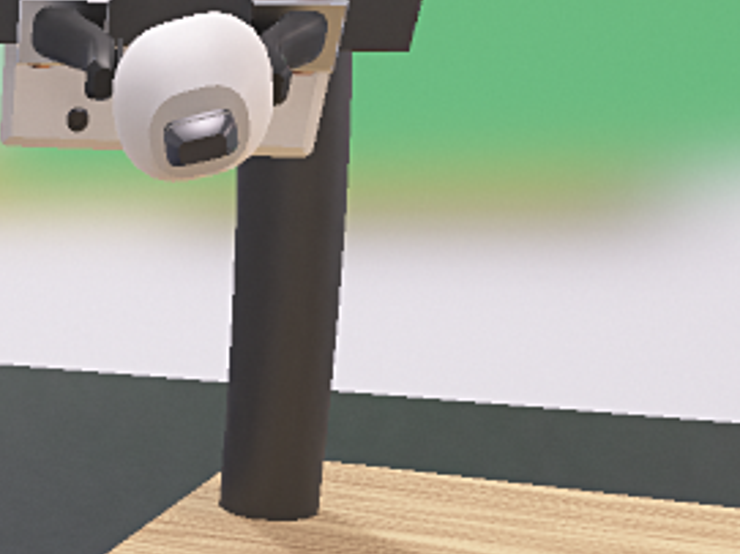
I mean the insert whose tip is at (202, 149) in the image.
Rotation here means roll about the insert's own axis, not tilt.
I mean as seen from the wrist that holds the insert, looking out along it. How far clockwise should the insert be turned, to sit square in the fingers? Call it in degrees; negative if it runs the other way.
-16
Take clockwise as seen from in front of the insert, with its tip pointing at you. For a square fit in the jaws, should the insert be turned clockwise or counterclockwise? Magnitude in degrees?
clockwise, 16 degrees
